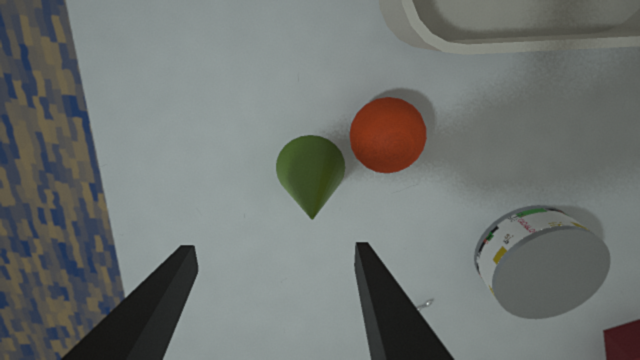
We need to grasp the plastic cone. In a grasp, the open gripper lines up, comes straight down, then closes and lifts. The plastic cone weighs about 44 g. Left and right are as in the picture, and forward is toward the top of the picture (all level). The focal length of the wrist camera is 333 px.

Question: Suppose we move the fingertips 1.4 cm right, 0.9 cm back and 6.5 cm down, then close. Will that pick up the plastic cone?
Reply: Yes.

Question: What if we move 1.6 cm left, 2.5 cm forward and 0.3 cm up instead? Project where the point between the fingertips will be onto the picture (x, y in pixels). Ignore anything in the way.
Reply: (227, 206)

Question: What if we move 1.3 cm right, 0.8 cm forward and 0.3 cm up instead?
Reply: (308, 244)

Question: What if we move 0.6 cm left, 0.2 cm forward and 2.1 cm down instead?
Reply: (266, 223)
